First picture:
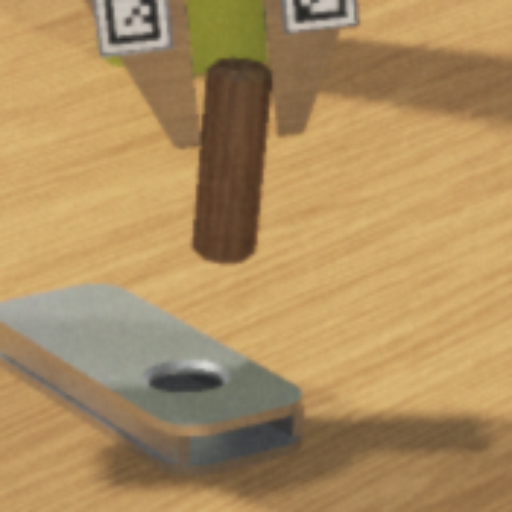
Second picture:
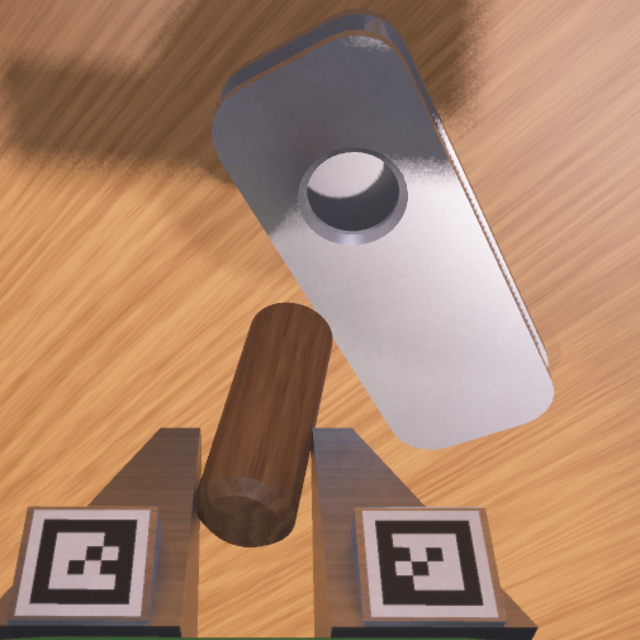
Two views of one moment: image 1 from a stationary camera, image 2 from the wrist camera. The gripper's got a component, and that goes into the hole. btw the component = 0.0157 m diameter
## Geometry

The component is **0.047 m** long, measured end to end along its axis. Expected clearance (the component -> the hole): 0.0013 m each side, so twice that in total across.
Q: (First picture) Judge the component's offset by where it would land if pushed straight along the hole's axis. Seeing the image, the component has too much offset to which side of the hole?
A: The right
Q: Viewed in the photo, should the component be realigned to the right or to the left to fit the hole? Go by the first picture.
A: Left
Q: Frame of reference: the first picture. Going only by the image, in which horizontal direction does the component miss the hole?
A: Rightward
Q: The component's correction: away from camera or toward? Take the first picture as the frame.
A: Toward the camera.
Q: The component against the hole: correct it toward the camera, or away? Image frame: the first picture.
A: toward the camera
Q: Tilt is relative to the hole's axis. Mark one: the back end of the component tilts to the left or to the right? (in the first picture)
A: right
